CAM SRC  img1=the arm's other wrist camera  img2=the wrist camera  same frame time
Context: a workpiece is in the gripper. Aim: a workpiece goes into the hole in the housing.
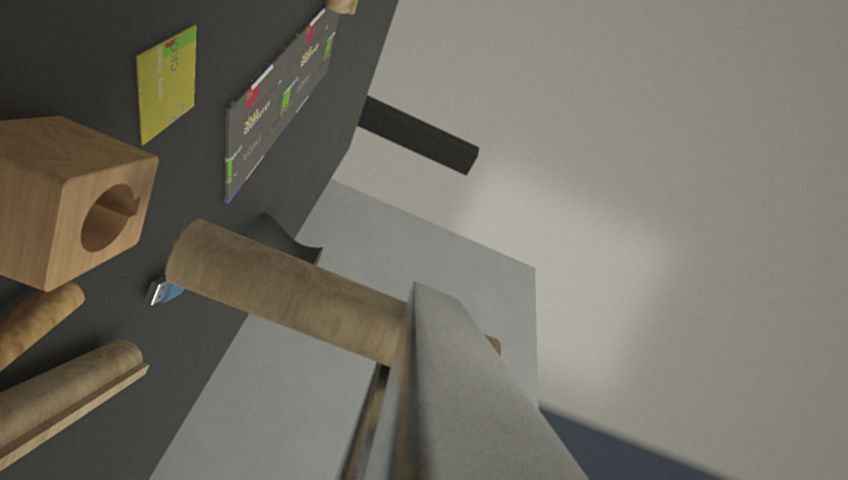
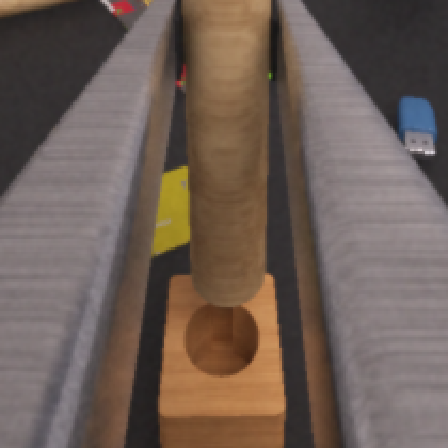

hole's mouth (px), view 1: (108, 218)
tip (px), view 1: (183, 249)
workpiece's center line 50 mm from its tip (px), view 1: (347, 314)
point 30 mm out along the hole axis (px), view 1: (215, 260)
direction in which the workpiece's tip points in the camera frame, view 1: [-0.91, -0.39, -0.13]
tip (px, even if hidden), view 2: (227, 274)
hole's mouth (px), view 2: (221, 336)
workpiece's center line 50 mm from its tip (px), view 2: (227, 116)
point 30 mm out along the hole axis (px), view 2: (221, 252)
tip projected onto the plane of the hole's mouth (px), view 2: (228, 328)
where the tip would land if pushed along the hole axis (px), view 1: (112, 221)
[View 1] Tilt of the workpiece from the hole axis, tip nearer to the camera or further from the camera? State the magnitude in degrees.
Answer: 0°
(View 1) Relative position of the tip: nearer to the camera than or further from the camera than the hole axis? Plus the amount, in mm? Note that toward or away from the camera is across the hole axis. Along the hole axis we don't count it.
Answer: further, 3 mm
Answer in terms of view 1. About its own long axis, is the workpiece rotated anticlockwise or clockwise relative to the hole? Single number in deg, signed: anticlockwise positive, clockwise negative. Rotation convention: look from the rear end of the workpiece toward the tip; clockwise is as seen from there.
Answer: -1
